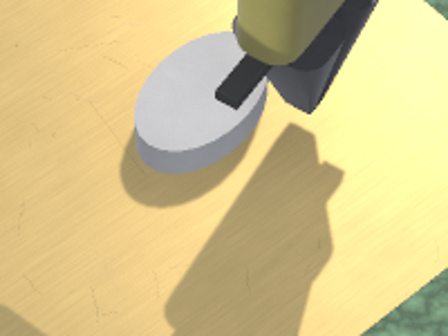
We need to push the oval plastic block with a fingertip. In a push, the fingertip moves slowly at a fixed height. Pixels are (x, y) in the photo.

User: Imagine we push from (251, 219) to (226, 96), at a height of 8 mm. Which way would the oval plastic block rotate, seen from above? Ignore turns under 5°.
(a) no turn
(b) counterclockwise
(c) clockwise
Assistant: b
